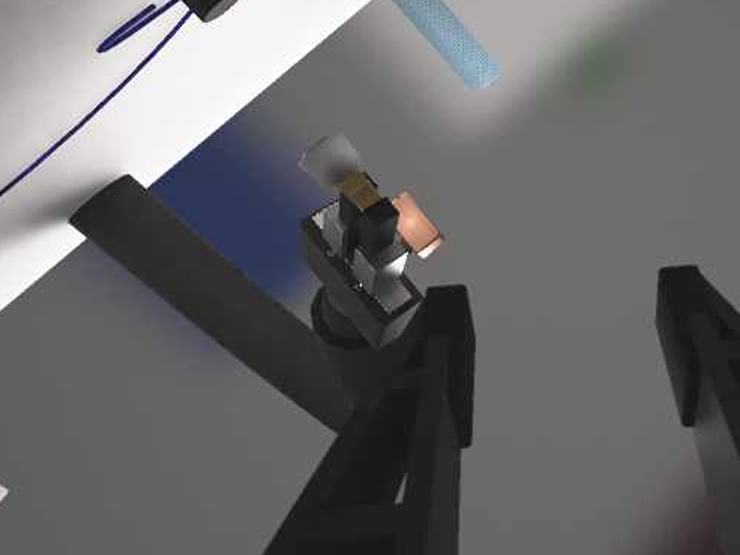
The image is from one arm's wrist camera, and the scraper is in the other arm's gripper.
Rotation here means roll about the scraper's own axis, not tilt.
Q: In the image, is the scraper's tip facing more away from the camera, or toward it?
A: toward
